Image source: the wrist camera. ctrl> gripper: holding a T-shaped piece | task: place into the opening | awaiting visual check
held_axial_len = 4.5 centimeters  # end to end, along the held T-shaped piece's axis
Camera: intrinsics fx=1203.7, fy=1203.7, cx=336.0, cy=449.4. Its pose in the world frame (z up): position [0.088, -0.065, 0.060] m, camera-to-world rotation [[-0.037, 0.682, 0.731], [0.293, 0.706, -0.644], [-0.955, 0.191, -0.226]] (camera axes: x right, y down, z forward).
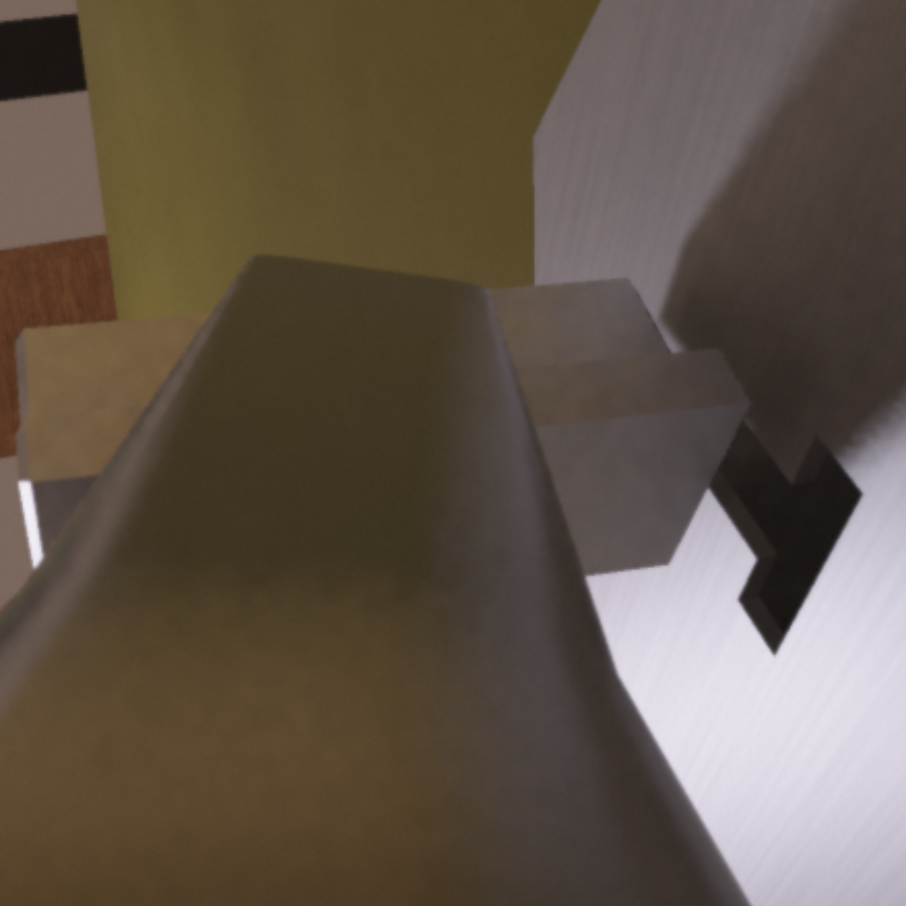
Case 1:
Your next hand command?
Swing the T-shaped piece's back end 4.9° down in the image, pivoting on its tip. Roll it 2.8° counterclockwise, as seen from its back end. Shift the T-shaped piece 0.73 cm down in the image and 0.28 cm toward the camera. Then slide it straight in.
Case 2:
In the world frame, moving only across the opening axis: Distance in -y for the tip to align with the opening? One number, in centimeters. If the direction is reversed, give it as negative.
-0.75
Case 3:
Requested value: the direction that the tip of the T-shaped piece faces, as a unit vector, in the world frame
[0.04, 0.08, -1.00]
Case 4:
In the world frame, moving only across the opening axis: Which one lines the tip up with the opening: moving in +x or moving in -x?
+x
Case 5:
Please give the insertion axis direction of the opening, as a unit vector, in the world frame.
[0.00, 0.00, -1.00]
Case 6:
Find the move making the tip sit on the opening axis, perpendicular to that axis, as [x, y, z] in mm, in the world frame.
[2.3, 7.5, 0.0]
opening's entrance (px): (746, 484)
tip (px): (665, 396)
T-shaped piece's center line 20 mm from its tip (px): (398, 425)
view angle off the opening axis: 58.9°
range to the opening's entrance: 8.9 cm
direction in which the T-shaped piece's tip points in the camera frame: [0.97, -0.11, 0.20]
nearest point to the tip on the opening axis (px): (708, 492)
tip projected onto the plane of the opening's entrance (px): (702, 389)
